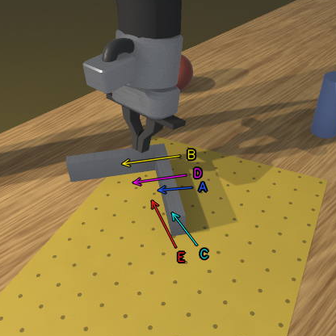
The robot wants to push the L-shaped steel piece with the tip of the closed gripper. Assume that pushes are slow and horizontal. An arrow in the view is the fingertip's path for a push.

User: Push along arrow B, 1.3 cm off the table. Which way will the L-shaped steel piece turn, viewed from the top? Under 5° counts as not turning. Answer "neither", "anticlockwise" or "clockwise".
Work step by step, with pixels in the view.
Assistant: The push goes from (179, 155) to (122, 163).
In the view, it goes mostly left.
The center of mass is at (140, 175).
The push's line passes above the center of mass.
Pushing left, above the center of mass, turns it counterclockwise.
Answer: anticlockwise
